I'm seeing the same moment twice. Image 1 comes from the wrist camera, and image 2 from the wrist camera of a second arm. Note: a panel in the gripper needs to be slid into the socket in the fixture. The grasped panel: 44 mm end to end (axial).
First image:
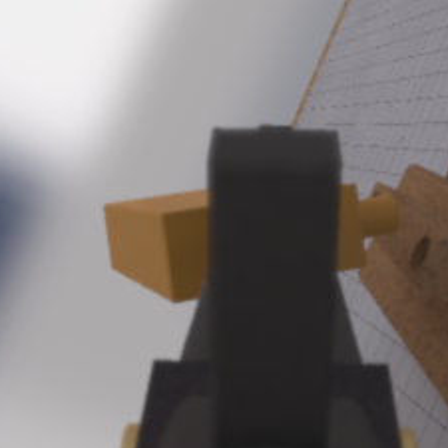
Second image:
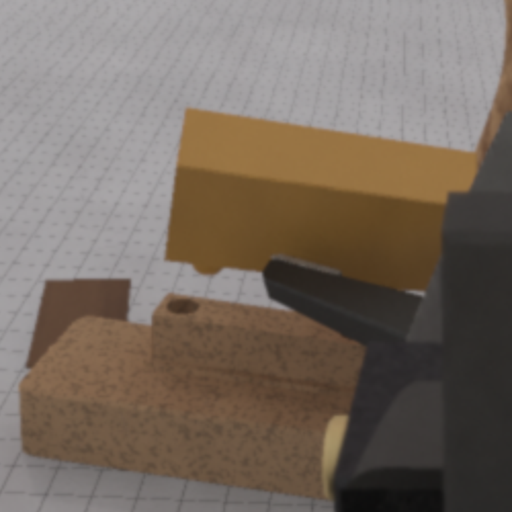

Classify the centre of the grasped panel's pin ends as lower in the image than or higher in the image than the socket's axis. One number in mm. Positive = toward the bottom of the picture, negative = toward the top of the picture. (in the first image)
0.5
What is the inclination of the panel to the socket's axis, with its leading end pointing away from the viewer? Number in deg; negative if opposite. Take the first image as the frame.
11
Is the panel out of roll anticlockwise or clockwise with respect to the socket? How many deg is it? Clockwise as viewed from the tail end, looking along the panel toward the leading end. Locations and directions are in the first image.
anticlockwise, 14°
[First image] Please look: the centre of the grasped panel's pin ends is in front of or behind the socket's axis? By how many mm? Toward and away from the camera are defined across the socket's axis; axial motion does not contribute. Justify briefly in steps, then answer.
The first image: leading end at [348, 210], socket at [393, 227]
The second image: leading end at [299, 274], socket at [269, 319]
Let g be the gap along the axis, d the offset away from the first image's camera, and s the offset downward in the first image
s ≈ 0.5 mm
In the first image it looks 9.6 mm out along the axis: 0.94 g + 0.33 d = 9.6
In the second image it looks 6.2 mm across the axis (right is positive): -0.99 d - 0.12 s = 6.2
Solving: g = 12.4 mm, d = -6.3 mm
=> in front, 6.3 mm
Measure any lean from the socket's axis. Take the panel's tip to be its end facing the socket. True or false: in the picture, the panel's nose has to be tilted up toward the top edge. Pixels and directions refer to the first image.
False
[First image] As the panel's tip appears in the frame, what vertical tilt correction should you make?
Tip tilted down
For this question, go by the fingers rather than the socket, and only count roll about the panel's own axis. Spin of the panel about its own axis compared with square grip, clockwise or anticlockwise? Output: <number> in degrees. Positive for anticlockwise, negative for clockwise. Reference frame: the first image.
24
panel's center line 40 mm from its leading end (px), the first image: [155, 242]
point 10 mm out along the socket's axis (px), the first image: [351, 208]
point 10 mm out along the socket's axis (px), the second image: [270, 280]
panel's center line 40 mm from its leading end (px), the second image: [331, 171]
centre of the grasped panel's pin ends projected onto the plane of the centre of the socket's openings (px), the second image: [296, 322]
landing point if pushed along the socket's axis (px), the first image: [401, 233]
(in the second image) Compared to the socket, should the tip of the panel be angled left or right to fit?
Right.
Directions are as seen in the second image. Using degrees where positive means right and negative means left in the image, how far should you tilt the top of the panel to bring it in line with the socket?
-7°
